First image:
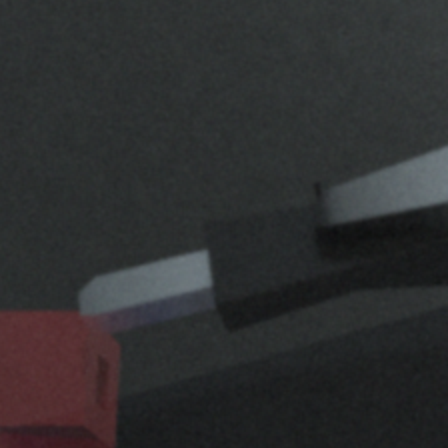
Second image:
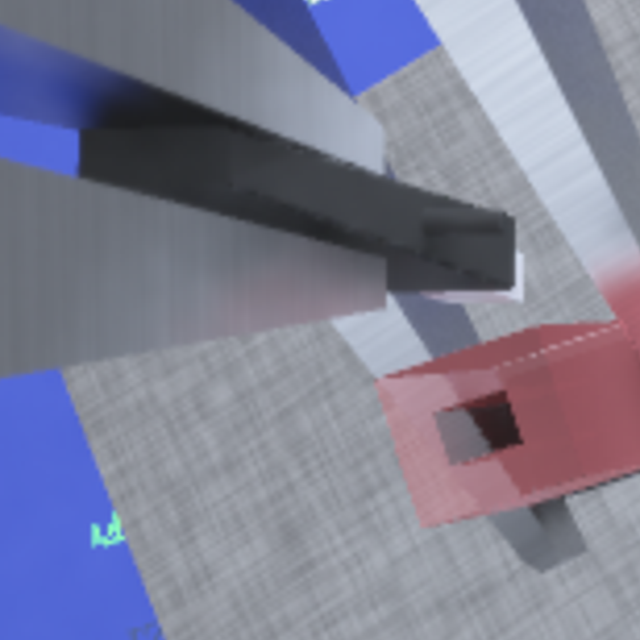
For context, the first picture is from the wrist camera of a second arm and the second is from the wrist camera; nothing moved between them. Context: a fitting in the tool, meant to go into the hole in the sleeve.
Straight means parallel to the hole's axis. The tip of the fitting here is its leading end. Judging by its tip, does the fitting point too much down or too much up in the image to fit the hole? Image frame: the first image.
down
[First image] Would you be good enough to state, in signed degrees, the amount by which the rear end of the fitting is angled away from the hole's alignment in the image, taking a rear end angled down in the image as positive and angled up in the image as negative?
-13°
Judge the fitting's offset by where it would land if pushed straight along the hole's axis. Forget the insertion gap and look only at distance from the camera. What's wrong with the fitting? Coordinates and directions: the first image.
Too close to the camera.
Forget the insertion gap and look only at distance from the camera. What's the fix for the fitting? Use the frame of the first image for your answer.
Move it away from the camera.
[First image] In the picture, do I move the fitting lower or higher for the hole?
Move it lower in the picture.
